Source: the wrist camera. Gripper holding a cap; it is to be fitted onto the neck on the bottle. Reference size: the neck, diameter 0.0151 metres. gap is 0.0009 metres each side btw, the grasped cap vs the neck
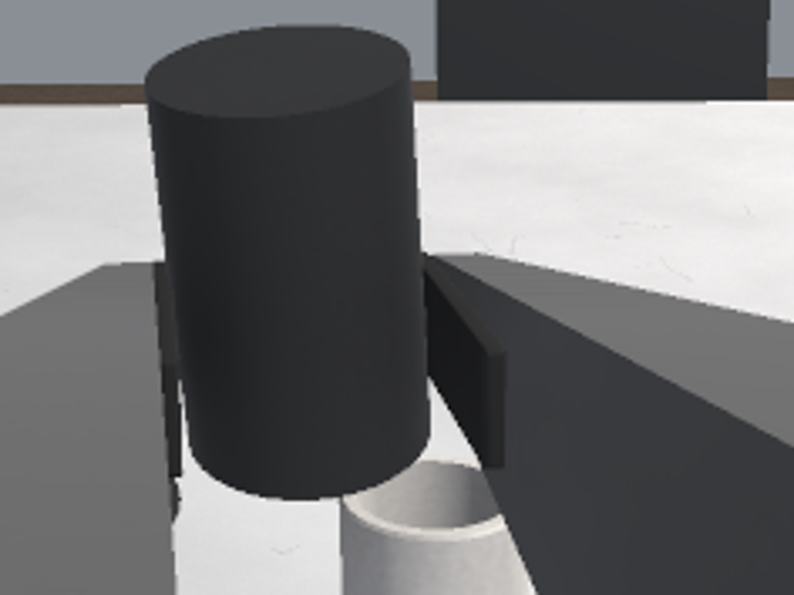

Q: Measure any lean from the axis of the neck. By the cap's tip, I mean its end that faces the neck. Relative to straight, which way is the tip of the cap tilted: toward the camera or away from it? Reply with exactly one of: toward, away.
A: away

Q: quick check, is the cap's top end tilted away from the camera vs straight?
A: no

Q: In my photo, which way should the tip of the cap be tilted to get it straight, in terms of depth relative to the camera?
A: Toward the camera

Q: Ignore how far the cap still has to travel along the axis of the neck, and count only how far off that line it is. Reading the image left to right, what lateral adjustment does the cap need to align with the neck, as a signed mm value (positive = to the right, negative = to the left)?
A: +9.8 mm

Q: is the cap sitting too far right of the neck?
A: no

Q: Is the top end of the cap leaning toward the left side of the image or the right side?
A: Left side

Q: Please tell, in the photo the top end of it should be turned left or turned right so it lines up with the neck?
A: right
